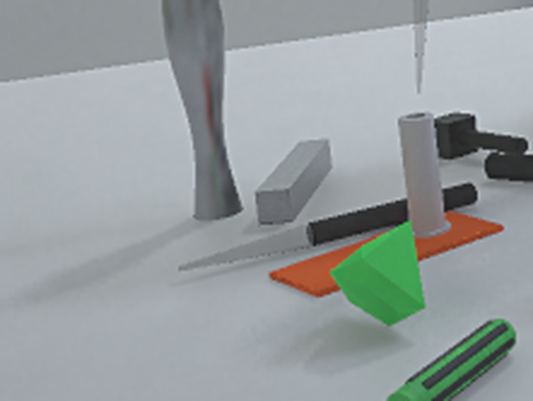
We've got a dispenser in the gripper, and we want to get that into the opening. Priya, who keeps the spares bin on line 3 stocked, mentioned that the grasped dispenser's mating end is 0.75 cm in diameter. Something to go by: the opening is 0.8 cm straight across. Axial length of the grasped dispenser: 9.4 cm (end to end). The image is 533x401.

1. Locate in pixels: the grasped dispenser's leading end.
(418, 92)
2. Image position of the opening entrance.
(415, 116)
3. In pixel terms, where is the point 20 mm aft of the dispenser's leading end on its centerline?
(419, 43)
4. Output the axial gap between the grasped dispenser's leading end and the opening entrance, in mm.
9.1
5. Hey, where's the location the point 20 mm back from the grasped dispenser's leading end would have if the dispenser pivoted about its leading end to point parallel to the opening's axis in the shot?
(413, 44)
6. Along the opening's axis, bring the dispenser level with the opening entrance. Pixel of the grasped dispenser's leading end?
(421, 114)
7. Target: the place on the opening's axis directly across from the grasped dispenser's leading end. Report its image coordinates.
(412, 94)
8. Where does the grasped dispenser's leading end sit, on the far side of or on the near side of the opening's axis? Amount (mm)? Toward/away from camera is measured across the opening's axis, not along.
Unclear from this view: probably between 11.0 mm to the near side and 9.0 mm to the far side. I'd look again from closer, or from another side.
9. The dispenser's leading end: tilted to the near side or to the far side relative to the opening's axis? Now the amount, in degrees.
Unclear from this view: somewhere between 36° to the near side and 5° to the near side. A closer look or another angle would help.
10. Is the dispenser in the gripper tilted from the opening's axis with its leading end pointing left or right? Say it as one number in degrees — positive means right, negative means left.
-8
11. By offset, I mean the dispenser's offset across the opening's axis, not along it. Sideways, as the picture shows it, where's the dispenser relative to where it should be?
Too far right
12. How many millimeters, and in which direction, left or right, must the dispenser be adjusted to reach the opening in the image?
2.4 mm, left
